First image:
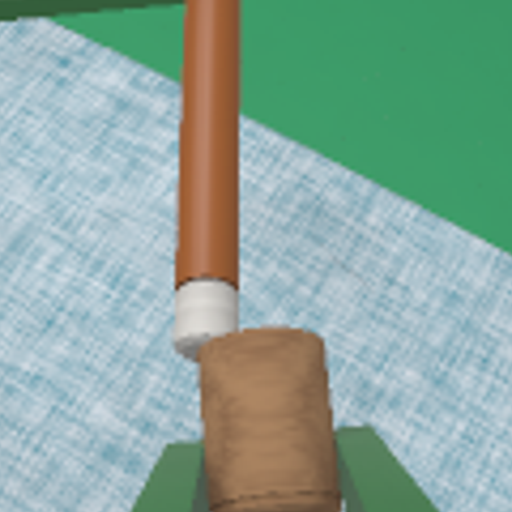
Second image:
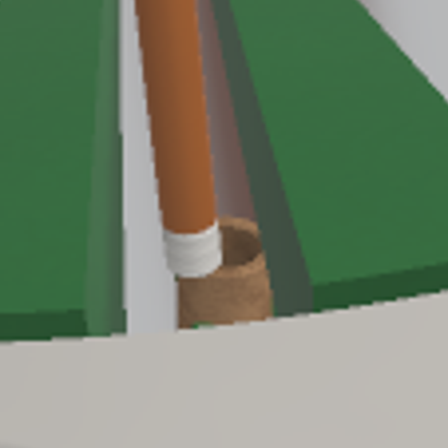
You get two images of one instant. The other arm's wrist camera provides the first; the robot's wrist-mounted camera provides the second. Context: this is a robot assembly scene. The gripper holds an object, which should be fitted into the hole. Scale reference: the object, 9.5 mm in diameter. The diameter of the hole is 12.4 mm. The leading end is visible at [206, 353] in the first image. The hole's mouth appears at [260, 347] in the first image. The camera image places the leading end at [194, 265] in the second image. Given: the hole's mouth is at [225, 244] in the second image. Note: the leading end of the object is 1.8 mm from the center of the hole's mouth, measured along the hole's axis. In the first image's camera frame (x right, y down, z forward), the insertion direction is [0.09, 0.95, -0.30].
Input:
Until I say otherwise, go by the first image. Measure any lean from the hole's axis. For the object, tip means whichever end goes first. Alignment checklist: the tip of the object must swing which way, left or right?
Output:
right
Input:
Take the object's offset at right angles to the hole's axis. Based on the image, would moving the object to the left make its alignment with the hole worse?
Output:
Yes
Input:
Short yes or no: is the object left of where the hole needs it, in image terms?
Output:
Yes
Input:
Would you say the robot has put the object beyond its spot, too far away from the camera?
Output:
Yes
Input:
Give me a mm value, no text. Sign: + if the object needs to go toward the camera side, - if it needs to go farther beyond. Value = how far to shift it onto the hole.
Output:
6.3
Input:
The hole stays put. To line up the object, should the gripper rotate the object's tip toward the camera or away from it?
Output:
Rotate the tip 4.9° away from the camera.
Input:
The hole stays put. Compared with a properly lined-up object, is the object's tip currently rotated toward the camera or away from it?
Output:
The tip is rotated 4.9° toward the camera.
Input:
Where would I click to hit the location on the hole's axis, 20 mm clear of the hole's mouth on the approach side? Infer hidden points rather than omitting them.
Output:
[248, 215]
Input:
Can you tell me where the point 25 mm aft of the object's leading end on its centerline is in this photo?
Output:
[208, 202]
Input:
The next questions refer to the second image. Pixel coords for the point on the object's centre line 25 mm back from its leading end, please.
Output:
[180, 144]
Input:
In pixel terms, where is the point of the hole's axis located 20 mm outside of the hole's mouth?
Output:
[227, 155]
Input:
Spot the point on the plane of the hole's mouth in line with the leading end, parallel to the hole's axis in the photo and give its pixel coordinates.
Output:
[194, 273]
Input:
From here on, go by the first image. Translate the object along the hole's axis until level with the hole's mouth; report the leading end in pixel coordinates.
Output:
[207, 365]
